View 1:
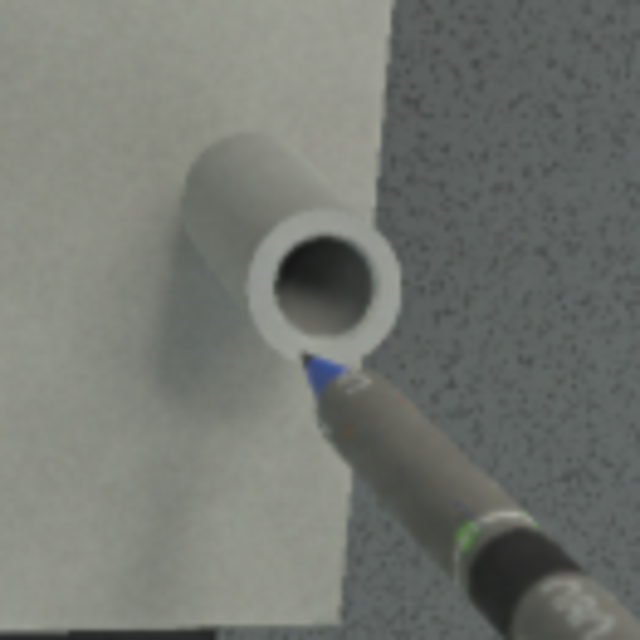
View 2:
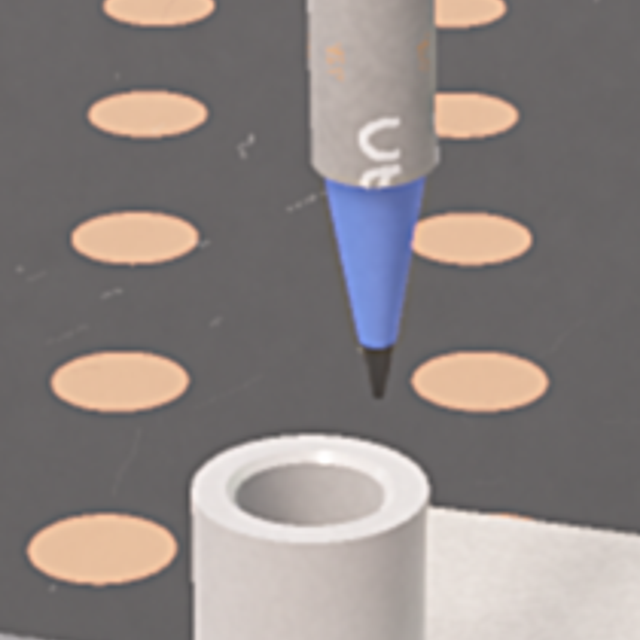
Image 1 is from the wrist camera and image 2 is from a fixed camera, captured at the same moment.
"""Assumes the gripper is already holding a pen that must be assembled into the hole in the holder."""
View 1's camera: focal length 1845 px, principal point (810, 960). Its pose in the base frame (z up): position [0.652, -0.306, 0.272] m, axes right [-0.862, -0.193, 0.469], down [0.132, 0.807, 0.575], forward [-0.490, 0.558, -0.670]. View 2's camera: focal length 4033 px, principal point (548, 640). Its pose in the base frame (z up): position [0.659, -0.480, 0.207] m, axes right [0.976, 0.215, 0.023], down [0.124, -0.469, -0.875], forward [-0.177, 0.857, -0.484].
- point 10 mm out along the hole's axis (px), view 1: (355, 324)
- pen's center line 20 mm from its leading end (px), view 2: (374, 126)
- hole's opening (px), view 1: (326, 290)
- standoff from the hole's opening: 4.9 mm
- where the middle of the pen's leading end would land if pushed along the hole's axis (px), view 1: (290, 338)
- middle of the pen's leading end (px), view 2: (378, 396)
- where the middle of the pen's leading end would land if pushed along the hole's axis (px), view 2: (378, 461)

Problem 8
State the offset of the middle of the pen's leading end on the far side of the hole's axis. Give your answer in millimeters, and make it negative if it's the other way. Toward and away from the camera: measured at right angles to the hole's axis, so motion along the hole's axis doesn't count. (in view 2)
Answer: 4.0
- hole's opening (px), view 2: (310, 488)
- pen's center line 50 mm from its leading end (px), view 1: (481, 540)

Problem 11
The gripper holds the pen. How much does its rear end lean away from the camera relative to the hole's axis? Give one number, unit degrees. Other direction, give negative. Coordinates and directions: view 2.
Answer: -3

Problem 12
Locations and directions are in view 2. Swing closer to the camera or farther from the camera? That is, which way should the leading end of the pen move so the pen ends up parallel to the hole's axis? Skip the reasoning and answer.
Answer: closer
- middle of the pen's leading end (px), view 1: (304, 356)

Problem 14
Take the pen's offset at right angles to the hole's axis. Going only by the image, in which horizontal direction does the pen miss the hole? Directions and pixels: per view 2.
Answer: Rightward

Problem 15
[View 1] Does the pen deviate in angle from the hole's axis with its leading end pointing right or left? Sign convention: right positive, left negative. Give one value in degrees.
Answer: -1

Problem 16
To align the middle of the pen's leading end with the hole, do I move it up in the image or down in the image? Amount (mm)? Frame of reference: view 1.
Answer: up, 4.2 mm

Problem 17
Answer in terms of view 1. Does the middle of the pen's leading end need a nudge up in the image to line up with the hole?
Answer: yes
